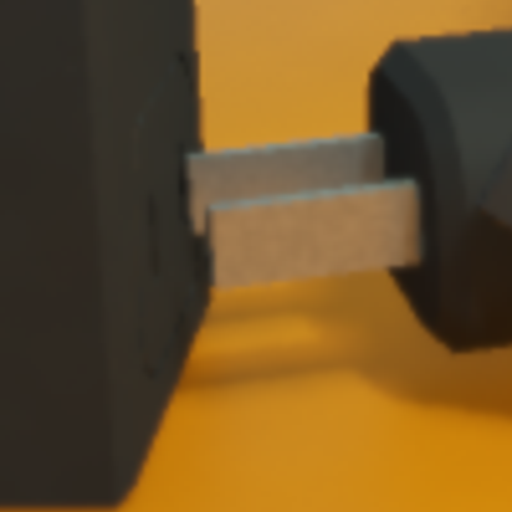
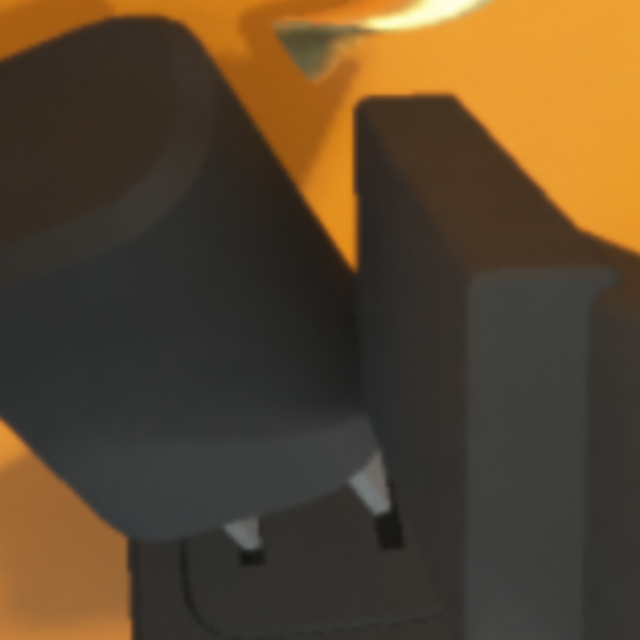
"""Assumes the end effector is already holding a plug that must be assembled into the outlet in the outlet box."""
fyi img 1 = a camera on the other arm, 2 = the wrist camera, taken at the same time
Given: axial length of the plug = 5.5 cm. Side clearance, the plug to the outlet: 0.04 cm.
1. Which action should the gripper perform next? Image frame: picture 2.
Swing the plug's rear end 17 deg right, pivoting on its leading end. Move the plug 1 mm toward the camera. Then slide it straight in.
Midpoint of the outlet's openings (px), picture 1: [168, 209]
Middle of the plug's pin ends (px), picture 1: [196, 220]
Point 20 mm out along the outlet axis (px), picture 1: [422, 206]
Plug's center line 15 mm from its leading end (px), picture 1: [382, 196]
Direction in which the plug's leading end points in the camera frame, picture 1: [-0.97, 0.09, -0.24]
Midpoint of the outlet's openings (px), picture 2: [317, 521]
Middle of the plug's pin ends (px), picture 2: [313, 500]
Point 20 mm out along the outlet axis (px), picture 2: [295, 399]
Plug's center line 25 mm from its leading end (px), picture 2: [198, 361]
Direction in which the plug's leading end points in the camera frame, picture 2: [0.48, 0.65, 0.59]
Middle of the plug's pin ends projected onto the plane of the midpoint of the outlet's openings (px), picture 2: [316, 512]
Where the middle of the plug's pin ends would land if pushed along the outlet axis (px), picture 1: [169, 220]
